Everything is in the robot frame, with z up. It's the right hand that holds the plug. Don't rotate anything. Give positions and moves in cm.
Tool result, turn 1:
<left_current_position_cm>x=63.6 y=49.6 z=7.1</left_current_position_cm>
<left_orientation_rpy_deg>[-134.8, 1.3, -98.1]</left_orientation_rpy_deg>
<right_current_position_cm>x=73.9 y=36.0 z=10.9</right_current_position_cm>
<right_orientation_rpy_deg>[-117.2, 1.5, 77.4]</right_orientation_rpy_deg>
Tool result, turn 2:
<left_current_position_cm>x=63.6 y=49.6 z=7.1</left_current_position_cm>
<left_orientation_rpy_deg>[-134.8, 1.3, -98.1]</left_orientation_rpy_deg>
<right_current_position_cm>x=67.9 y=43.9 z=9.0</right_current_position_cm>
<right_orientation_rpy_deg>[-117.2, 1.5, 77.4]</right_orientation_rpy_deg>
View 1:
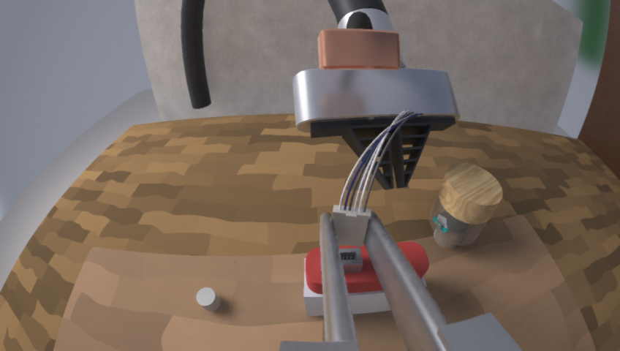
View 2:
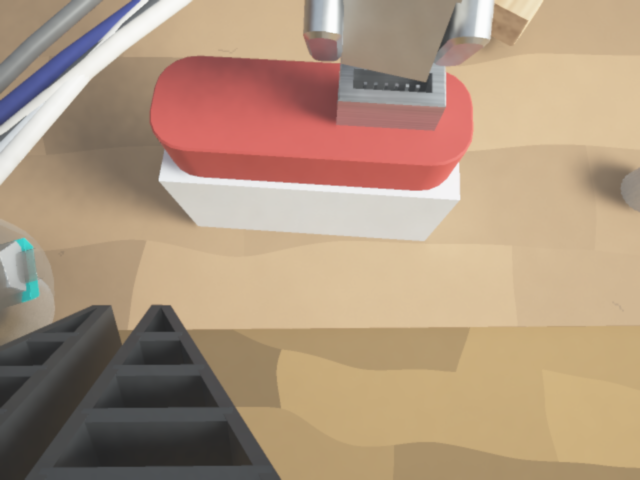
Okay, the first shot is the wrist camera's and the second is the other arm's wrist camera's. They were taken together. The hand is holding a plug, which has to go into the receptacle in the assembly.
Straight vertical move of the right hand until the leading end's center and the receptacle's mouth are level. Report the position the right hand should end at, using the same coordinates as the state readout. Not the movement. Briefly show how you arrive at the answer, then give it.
Now at x=67.9 y=43.9 z=9.0
Move by x=0.0 y=0.0 z=-1.0
x: 67.9 + 0.0 = 67.9
y: 43.9 + 0.0 = 43.9
z: 9.0 - 1.0 = 8.0
Answer: x=67.9 y=43.9 z=8.0
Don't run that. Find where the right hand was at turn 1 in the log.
x=73.9 y=36.0 z=10.9
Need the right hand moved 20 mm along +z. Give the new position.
x=67.9 y=43.9 z=11.0
